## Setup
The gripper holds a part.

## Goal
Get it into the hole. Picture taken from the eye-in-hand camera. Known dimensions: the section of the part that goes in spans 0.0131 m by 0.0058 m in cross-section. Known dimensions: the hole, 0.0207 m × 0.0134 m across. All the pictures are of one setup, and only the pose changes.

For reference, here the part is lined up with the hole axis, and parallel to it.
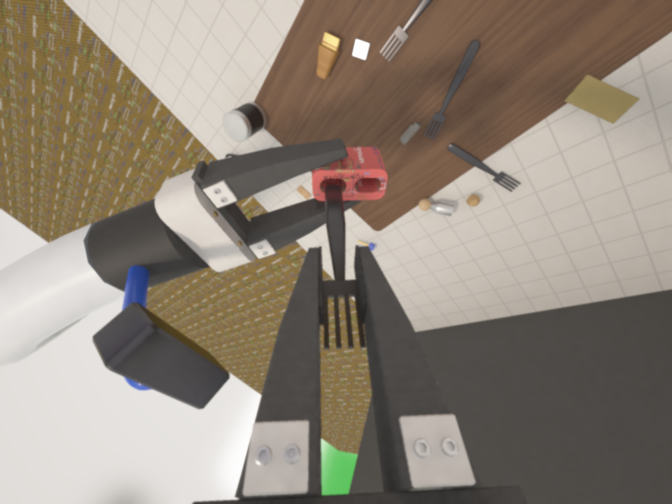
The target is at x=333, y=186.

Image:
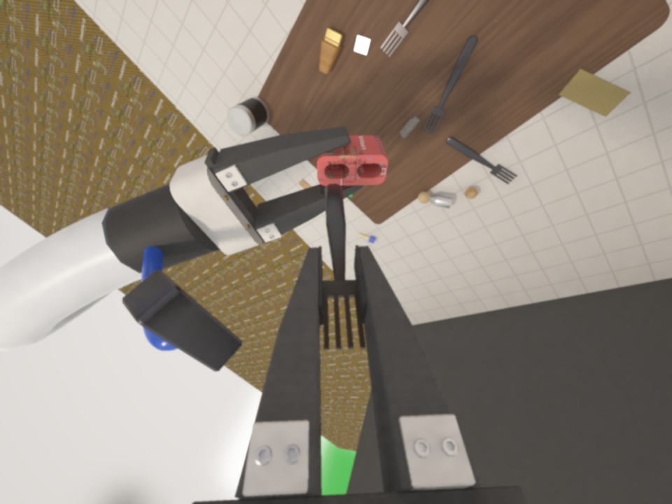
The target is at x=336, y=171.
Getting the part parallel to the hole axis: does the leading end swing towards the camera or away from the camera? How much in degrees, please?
0.3° away
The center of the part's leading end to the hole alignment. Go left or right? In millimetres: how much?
4 mm right
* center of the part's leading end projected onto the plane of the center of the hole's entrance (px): x=332, y=171
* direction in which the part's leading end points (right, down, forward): [-0.04, -0.72, 0.69]

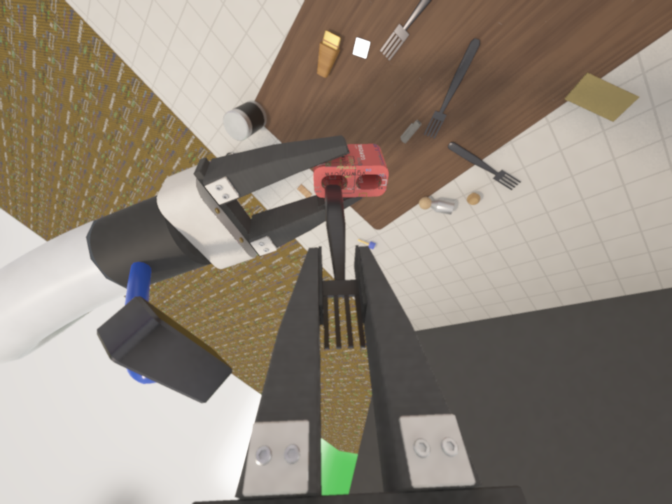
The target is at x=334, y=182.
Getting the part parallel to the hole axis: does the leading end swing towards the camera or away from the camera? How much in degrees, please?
0.0°
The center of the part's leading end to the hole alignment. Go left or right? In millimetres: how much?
1 mm right
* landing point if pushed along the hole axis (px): x=332, y=184
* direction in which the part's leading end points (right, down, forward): [-0.04, -0.71, 0.70]

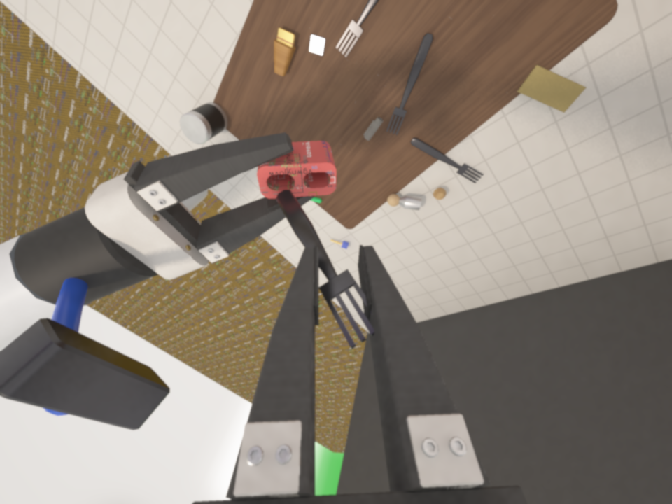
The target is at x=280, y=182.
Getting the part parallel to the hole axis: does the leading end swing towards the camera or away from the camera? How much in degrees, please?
3.4° towards
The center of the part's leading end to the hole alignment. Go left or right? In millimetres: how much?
1 mm left
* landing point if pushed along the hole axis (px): x=282, y=192
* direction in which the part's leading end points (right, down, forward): [-0.41, -0.64, 0.65]

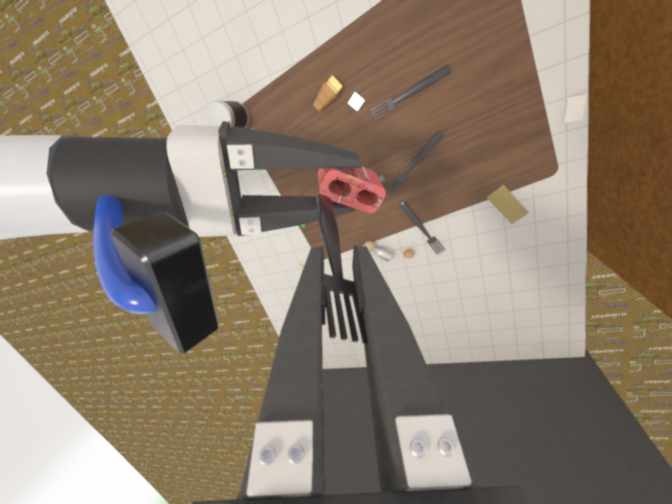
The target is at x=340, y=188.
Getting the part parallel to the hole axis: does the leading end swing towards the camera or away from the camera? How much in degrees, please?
0.6° away
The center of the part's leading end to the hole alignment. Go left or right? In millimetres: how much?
15 mm right
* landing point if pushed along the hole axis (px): x=321, y=184
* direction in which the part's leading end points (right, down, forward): [-0.11, -0.62, 0.77]

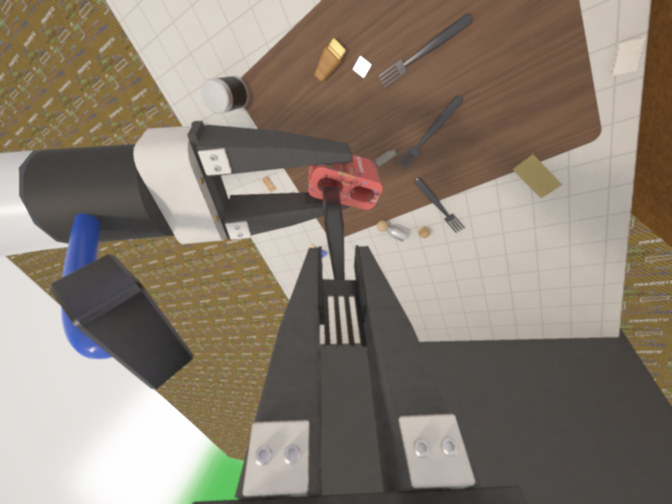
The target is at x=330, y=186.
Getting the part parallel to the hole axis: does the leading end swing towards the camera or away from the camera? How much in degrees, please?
0.7° towards
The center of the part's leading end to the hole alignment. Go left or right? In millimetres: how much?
0 mm
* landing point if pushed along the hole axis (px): x=330, y=186
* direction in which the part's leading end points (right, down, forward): [-0.06, -0.70, 0.72]
